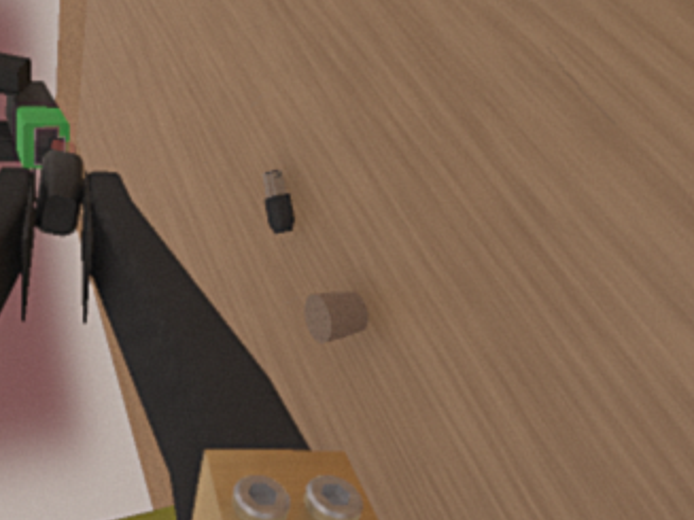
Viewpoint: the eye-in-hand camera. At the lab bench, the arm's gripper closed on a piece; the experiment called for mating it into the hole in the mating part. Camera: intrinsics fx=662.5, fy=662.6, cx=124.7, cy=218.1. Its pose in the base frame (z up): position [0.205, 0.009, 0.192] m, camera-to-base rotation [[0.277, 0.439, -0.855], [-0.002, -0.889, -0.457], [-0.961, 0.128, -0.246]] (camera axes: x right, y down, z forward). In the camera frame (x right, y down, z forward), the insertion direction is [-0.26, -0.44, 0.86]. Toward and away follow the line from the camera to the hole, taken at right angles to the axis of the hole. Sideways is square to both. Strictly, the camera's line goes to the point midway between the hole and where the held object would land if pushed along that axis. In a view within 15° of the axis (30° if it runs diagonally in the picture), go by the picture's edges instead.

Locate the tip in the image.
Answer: (61, 159)
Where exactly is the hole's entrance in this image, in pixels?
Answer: (46, 146)
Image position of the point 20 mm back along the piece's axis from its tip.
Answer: (60, 185)
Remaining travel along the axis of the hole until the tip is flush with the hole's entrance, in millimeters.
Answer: 11.1 mm
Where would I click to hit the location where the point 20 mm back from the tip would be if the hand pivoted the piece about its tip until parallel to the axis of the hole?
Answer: (74, 186)
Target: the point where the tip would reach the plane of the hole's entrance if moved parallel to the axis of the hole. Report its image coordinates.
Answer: (54, 146)
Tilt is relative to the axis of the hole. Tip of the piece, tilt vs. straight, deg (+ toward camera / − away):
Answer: -5°
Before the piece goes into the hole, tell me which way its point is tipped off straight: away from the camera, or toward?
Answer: Away
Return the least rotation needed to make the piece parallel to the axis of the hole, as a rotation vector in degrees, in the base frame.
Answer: [0, 11, -2]
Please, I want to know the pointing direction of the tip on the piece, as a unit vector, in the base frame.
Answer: [-0.98, -0.03, -0.21]
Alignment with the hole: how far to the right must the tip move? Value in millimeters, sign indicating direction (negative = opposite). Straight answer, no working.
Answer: -2.3
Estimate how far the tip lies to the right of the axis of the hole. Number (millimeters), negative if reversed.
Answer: 2.3
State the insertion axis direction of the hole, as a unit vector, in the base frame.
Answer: [-1.00, 0.00, -0.02]
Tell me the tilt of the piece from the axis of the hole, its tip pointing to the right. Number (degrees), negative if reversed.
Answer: 10
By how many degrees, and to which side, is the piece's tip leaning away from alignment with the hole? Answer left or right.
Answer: 10 degrees, right
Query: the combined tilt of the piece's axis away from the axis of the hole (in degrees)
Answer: 11
